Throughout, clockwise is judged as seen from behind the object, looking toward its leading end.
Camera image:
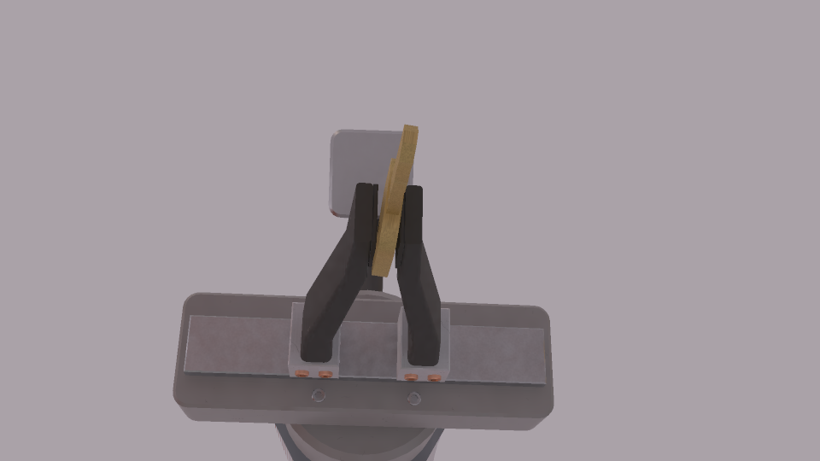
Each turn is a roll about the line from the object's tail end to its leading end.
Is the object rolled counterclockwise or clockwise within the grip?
counterclockwise
